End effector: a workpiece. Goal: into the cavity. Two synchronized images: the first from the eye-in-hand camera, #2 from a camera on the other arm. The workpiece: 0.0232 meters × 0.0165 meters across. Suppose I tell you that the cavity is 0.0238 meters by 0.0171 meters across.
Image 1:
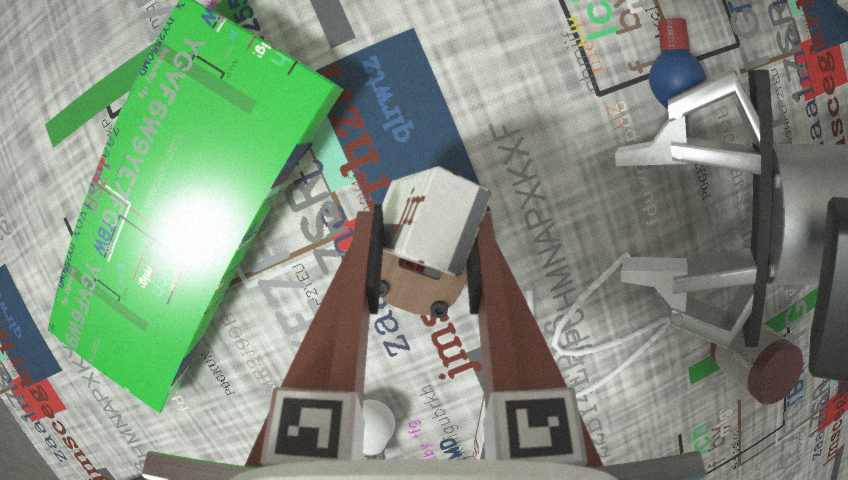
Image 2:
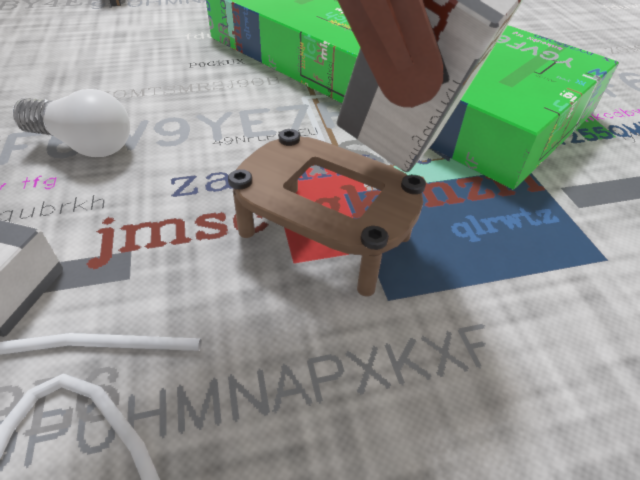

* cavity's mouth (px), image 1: (430,244)
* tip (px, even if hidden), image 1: (401,220)
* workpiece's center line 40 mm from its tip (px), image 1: (442,221)
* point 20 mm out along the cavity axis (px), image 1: (433,261)
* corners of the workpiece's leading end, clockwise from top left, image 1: (393,180), (434,198), (410,259), (368,243)
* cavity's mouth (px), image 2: (334,185)
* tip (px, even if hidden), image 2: (386,131)
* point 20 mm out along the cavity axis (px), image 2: (338,121)
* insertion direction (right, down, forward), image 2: [-0.03, 0.69, 0.72]
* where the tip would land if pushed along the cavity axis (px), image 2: (380,168)
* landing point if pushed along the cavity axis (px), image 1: (401,213)

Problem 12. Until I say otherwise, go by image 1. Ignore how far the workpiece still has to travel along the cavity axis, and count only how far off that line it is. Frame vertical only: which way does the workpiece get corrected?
Toward the bottom

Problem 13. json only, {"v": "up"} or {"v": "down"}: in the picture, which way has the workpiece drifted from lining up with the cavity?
{"v": "up"}

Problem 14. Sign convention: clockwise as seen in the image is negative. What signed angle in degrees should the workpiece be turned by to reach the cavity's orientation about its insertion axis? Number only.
3

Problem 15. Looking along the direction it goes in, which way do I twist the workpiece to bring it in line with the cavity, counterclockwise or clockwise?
Twist it 3° counterclockwise.

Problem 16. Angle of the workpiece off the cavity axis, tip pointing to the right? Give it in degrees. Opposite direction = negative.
-15

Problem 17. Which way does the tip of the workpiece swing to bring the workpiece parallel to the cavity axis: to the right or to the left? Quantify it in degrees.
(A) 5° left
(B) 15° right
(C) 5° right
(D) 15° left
B

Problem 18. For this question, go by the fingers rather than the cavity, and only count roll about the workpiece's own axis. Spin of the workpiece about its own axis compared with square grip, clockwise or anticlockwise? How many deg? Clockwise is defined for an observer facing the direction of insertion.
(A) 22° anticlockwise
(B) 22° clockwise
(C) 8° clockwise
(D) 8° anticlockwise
B

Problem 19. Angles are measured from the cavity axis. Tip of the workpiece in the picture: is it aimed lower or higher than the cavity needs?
lower

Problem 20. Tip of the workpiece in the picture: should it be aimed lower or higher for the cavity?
higher

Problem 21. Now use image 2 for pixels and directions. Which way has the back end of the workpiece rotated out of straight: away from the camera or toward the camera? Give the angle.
Toward the camera, 16°
